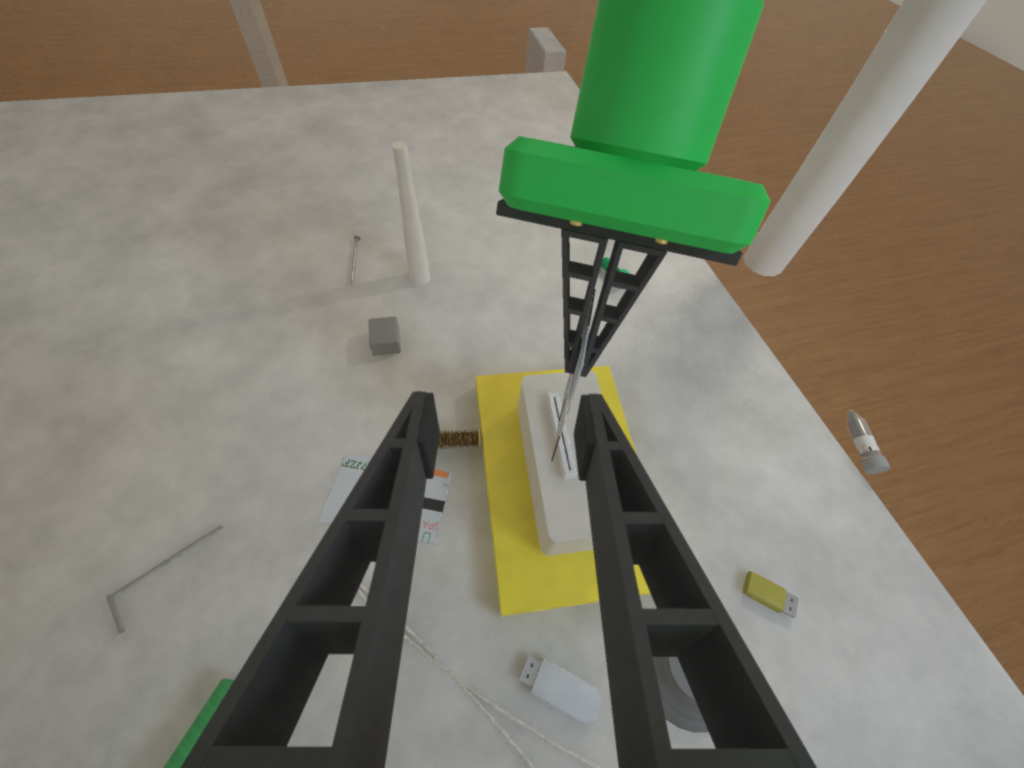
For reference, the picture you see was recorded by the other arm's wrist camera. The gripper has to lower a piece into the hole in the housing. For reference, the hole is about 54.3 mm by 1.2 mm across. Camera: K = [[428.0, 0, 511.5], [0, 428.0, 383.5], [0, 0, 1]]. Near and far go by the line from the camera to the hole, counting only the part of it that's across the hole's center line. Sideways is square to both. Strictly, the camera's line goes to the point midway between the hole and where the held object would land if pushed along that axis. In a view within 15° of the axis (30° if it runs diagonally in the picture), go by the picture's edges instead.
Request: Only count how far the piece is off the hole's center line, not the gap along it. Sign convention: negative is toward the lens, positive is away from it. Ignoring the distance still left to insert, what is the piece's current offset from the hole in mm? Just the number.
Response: -5.1
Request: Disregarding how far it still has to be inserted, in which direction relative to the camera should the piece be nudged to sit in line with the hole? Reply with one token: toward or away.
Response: away
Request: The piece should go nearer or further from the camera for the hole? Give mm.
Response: Further, 5.1 mm.
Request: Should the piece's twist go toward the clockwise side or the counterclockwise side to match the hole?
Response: counterclockwise
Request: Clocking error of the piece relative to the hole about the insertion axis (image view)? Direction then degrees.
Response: CW 21 deg
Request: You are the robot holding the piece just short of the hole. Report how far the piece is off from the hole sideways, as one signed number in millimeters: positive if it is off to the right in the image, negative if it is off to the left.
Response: -3.3 mm
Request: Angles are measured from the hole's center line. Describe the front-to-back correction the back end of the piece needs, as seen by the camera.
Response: Leaning toward the camera
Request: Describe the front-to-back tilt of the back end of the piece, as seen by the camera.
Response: Leaning away from the camera
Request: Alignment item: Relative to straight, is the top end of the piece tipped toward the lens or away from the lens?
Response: The top end is tipped 6° away from the lens.
